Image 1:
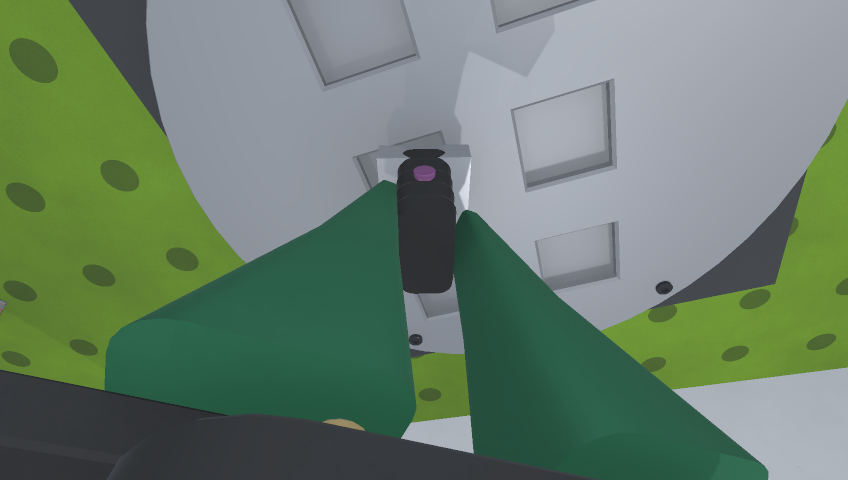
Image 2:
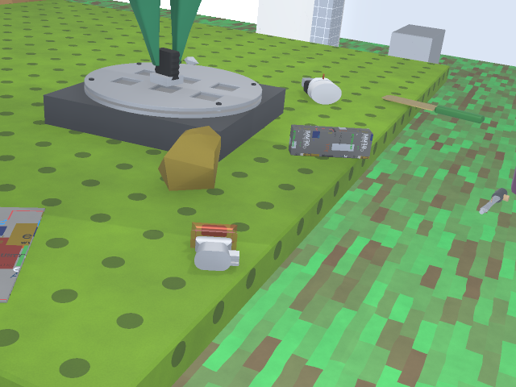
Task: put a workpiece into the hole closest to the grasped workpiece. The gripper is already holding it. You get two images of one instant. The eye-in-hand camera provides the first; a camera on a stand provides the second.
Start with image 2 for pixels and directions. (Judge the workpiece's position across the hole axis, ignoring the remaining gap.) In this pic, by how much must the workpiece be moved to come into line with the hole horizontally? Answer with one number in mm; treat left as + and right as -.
+0.8 mm

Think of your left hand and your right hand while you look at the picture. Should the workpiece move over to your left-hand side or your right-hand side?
It should move over to the left-hand side.

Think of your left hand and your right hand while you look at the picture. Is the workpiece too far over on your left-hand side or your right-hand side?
It's too far over on the right-hand side.

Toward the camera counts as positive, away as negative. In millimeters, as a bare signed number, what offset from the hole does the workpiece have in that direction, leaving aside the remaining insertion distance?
-5.1
